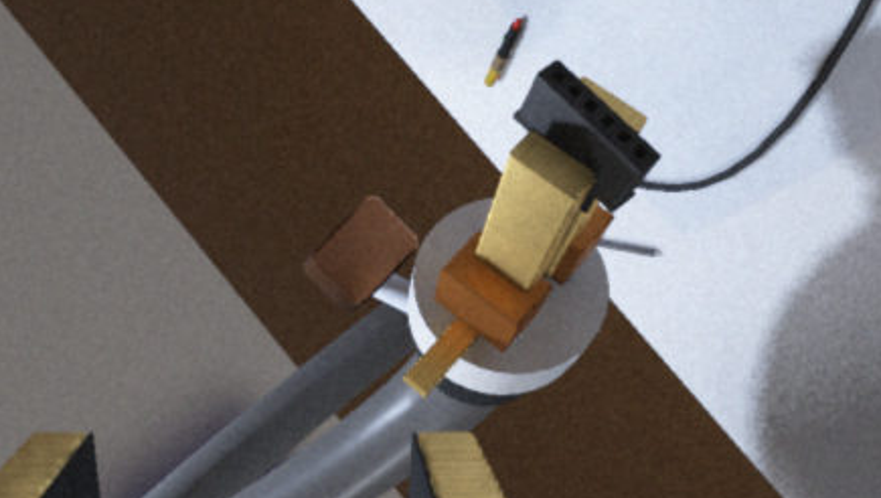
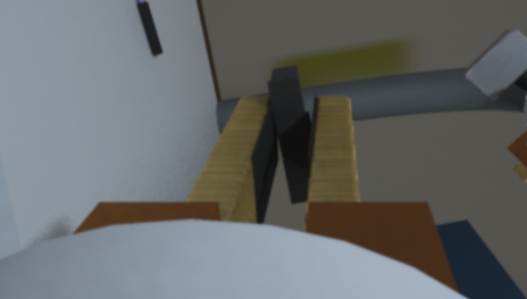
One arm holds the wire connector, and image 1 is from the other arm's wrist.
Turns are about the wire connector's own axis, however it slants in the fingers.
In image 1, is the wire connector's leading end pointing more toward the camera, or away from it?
Toward
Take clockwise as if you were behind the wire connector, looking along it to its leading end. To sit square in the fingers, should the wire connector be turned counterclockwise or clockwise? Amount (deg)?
Clockwise, 8°
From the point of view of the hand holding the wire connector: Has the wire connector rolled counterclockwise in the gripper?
Yes
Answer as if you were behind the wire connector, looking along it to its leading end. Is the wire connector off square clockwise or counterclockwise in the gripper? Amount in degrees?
Counterclockwise, 8°
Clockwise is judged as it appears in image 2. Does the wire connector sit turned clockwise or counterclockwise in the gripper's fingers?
Counterclockwise
